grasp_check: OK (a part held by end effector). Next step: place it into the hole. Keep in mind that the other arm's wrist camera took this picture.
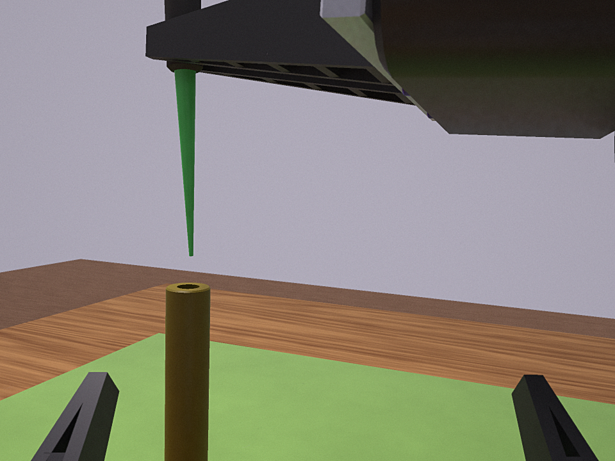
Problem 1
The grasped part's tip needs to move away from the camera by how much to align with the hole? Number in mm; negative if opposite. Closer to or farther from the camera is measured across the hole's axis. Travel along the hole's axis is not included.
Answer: 0.4
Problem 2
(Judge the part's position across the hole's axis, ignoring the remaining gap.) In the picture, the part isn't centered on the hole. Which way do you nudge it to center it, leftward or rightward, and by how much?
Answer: Leftward, 0.7 mm
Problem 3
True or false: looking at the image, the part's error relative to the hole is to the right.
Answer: True
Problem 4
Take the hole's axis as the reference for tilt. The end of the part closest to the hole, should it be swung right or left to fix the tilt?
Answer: It should be swung left.
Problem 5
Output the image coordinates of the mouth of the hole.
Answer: (188, 286)
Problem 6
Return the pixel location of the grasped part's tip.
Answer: (191, 256)
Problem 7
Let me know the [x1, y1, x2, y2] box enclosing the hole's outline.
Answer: [177, 284, 199, 288]
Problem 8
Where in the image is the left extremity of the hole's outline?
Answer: (176, 286)
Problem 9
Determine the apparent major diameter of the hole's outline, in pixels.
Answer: 23 px
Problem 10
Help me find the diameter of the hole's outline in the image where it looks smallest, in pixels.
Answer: 5 px
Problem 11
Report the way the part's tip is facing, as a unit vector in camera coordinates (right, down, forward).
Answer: [0.01, 1.00, 0.10]
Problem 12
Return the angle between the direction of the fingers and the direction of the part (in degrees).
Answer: 94°
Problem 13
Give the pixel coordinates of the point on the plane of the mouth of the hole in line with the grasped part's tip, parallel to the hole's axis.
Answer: (190, 286)
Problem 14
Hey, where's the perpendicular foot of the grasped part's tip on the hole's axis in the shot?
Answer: (188, 255)
